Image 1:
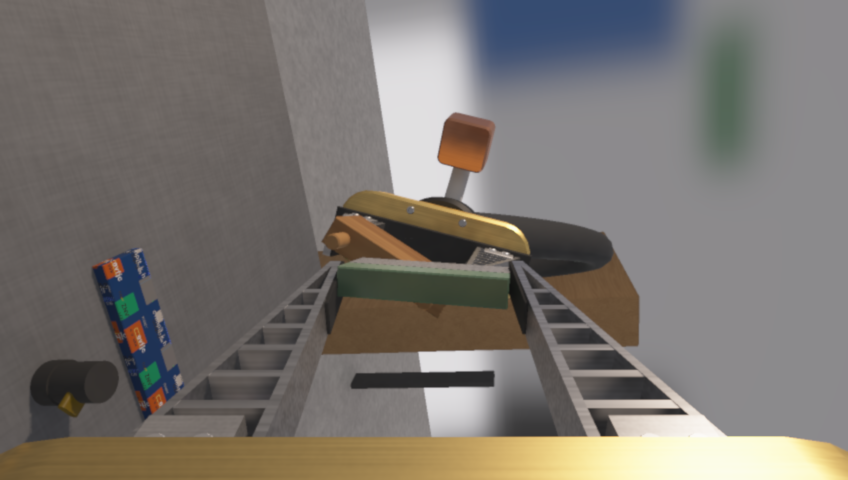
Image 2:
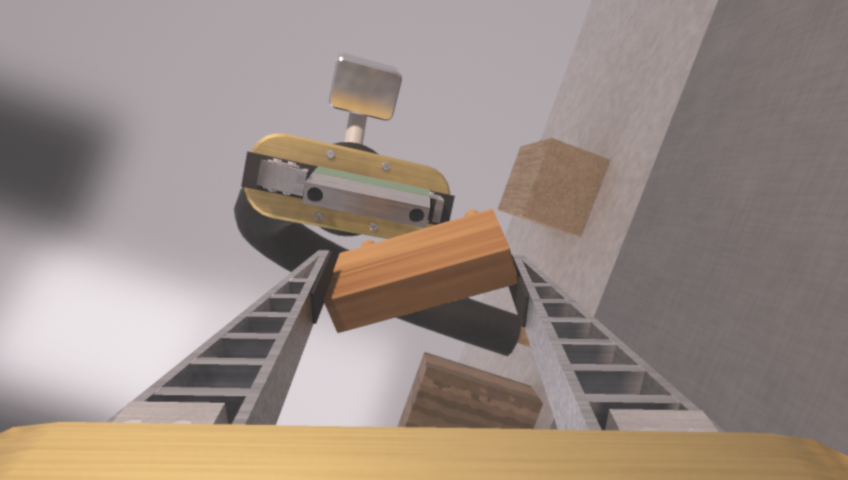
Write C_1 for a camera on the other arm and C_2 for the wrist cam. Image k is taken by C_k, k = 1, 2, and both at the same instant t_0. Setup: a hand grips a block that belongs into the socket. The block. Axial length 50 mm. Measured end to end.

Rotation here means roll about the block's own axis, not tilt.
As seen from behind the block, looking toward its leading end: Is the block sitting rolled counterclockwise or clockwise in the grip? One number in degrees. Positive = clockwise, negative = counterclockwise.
-18
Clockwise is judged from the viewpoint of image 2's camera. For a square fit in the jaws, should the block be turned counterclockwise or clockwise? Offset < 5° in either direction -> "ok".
clockwise
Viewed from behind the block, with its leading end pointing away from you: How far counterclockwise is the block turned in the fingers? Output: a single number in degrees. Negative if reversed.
18
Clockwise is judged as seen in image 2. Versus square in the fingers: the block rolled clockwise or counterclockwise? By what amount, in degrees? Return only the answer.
counterclockwise, 18°
